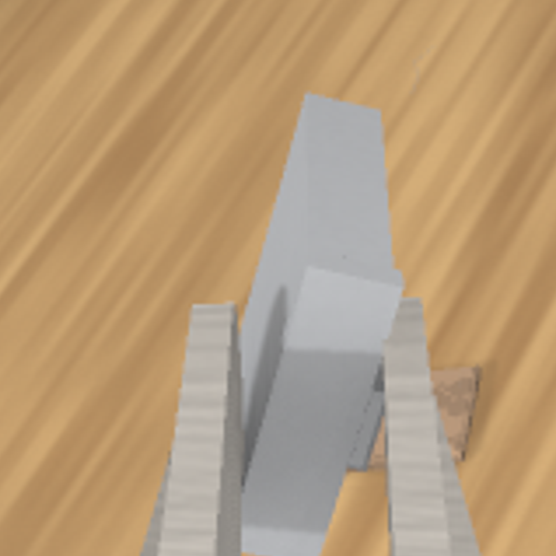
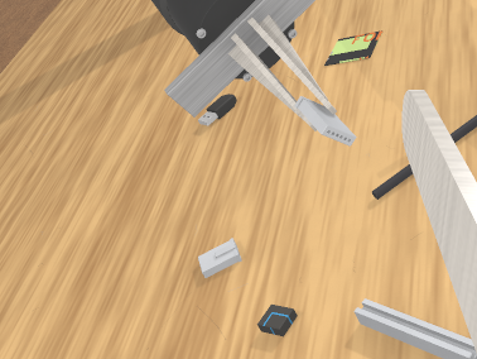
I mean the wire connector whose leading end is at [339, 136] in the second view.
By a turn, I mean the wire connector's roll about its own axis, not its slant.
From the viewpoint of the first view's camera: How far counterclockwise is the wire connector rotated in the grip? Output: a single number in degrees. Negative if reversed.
-17
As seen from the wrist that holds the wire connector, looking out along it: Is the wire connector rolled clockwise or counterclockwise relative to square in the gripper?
clockwise
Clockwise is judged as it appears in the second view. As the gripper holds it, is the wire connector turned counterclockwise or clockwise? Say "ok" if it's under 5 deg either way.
counterclockwise
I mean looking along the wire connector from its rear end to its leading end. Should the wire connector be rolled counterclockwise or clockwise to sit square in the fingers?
counterclockwise
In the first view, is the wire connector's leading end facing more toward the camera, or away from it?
away
